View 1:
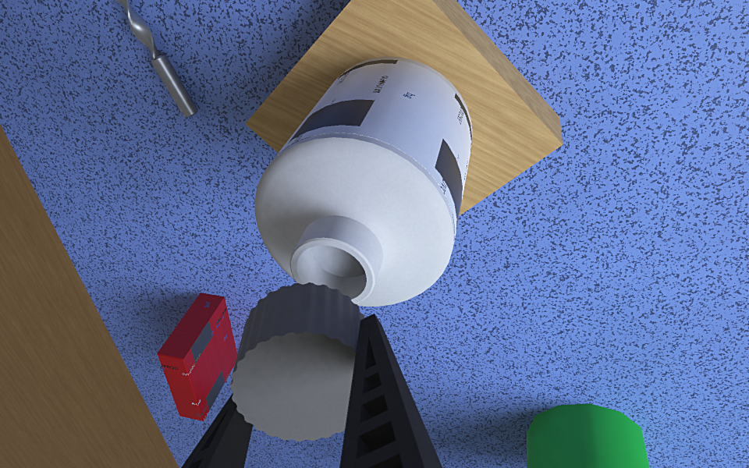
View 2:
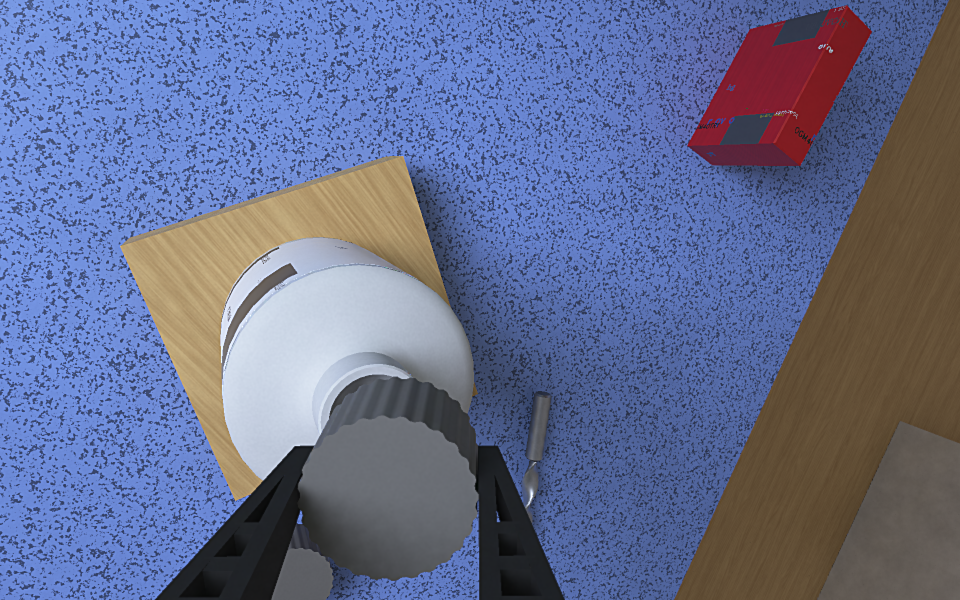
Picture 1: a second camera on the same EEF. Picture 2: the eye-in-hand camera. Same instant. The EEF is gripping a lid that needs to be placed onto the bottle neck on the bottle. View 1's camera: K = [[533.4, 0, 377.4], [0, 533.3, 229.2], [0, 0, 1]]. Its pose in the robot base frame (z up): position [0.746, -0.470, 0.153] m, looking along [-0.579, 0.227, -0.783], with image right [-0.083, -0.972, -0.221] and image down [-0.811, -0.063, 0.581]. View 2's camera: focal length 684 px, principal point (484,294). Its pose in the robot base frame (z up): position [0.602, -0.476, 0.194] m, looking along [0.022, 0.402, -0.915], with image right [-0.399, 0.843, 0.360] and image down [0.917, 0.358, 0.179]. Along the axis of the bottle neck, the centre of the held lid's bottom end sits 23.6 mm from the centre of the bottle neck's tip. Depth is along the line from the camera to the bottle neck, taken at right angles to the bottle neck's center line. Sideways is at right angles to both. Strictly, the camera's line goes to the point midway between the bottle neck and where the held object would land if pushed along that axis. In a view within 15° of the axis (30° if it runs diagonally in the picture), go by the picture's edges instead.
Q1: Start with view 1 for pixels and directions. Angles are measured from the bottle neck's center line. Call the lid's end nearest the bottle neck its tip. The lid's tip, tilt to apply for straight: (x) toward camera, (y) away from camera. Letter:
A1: x
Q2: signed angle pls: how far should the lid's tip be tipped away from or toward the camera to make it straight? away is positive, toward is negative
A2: -17°
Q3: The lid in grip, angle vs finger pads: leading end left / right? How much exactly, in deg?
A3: 0 deg
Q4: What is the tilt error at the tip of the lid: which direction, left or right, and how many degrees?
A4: Left, 12°
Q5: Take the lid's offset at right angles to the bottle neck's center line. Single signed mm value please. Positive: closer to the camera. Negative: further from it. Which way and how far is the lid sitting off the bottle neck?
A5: -1.2
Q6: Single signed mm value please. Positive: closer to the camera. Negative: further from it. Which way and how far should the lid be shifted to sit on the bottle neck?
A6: 1.2
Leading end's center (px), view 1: (306,335)
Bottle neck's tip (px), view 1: (331,274)
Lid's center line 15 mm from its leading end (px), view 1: (303,372)
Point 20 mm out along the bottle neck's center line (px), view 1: (310,322)
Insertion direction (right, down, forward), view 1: [0.22, -0.58, 0.78]
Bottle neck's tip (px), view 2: (374,417)
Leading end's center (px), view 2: (400,450)
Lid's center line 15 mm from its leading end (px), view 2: (392,484)
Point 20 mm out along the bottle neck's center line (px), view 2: (394,449)
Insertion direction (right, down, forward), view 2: [-0.36, -0.18, 0.92]
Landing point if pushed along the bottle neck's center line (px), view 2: (376,412)
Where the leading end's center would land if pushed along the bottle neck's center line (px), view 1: (332,277)
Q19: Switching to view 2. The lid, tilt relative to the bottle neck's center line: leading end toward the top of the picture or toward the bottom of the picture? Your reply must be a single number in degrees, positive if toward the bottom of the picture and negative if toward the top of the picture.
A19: -1
